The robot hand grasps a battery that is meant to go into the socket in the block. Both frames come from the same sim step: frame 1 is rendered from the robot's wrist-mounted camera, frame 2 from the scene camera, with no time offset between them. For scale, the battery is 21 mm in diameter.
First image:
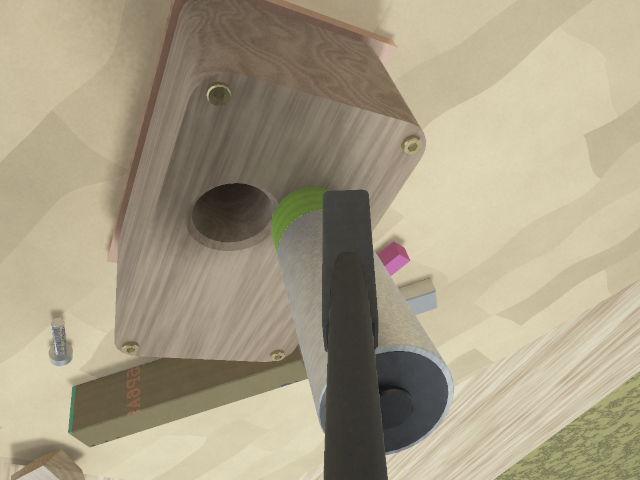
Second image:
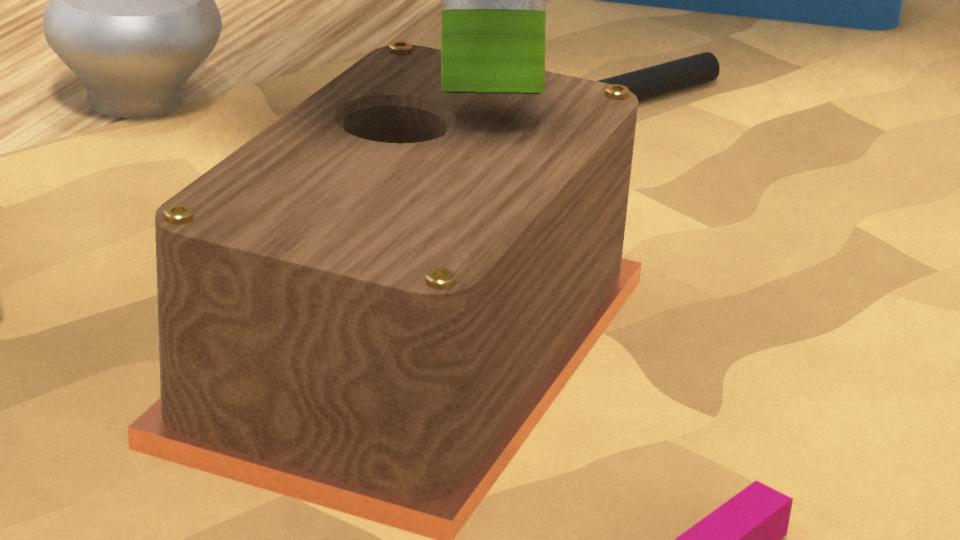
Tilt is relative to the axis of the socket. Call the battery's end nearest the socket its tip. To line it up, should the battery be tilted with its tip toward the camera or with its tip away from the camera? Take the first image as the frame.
Tilt it 22° with its tip toward the camera.
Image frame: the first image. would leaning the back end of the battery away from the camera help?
yes
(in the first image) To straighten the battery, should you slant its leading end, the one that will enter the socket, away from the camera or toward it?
toward
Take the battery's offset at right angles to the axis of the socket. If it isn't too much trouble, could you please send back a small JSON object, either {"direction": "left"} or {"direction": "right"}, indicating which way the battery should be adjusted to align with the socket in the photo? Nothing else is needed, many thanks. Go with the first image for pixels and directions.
{"direction": "left"}
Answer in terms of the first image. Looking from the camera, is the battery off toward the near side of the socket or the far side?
Far side
